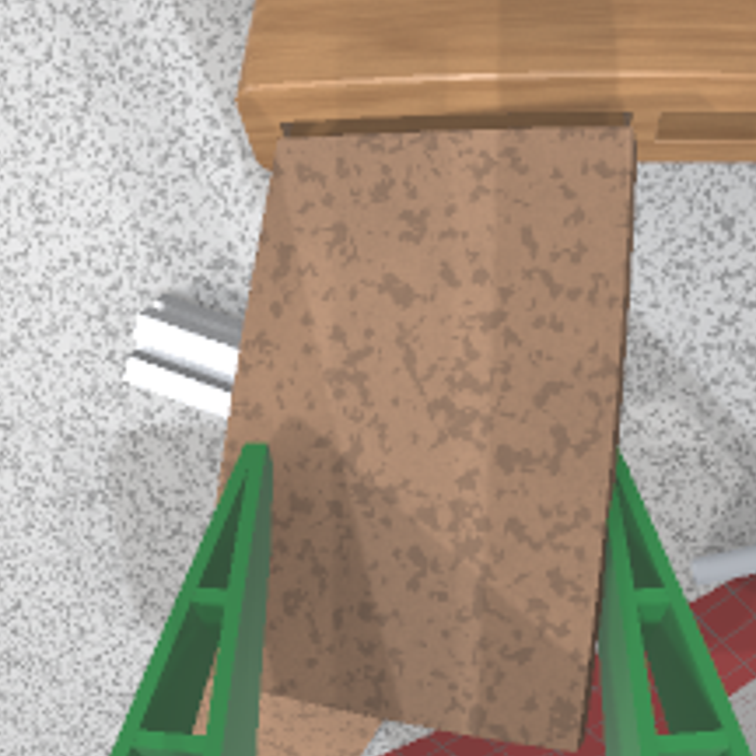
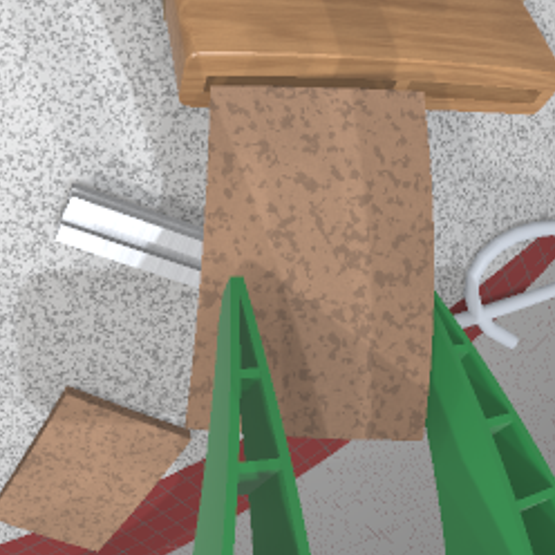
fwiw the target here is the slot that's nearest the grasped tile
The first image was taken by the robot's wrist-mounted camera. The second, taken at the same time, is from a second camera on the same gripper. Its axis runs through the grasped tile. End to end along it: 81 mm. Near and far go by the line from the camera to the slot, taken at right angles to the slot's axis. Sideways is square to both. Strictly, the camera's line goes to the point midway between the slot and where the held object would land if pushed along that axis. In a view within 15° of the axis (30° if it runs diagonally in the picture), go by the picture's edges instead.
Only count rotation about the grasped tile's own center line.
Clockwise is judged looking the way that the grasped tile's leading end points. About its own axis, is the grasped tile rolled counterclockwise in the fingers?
Yes
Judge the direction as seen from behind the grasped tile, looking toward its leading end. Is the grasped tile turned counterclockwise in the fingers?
Yes
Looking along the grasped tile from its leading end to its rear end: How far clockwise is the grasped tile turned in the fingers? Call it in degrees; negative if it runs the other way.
19
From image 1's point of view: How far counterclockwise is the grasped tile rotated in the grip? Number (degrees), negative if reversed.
19
